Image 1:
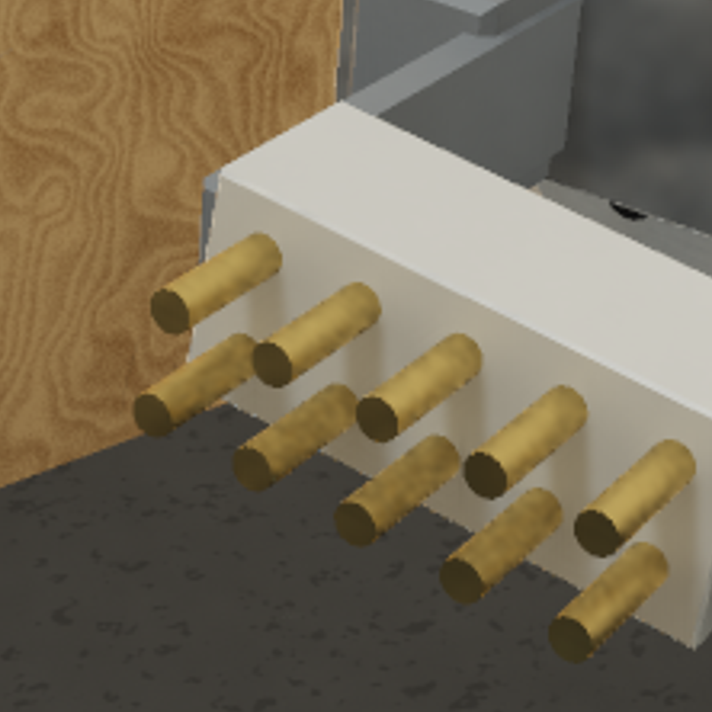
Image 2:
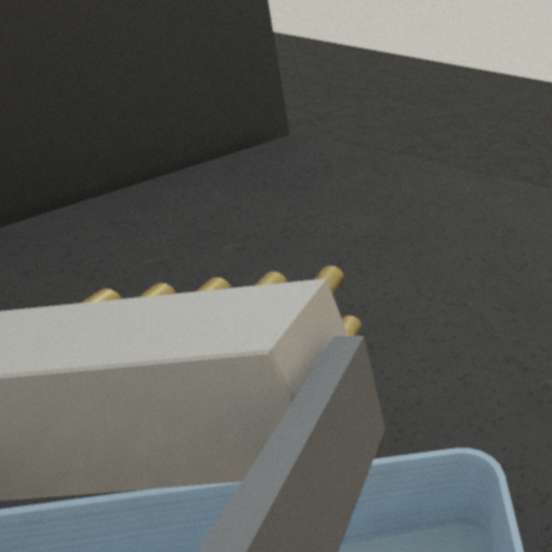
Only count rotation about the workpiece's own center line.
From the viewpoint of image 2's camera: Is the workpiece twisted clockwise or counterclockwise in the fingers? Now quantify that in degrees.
6° counterclockwise
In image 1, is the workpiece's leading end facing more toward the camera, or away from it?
Toward
